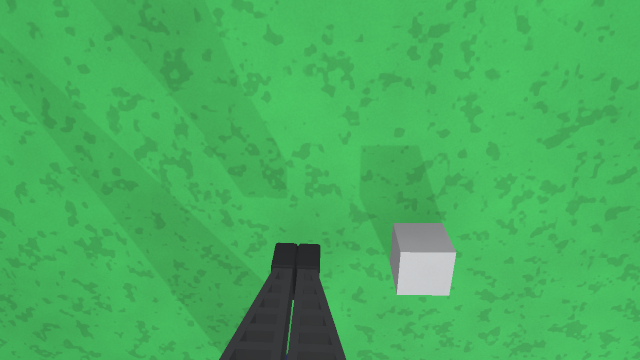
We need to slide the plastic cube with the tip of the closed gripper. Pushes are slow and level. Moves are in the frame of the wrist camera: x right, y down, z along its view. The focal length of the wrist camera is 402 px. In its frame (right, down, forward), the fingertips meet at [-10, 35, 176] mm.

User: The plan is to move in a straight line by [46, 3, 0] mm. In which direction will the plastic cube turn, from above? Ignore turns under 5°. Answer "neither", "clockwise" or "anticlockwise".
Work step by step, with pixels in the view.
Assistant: The push goes from [298, 259] to [404, 266].
In the view, it goes mostly right.
The center of mass is at [420, 258]. Projected to the push's height, it's at [423, 267].
The push's line passes through the center of mass.
Pushing right, through the center of mass, slides it with almost no turn.
Answer: neither
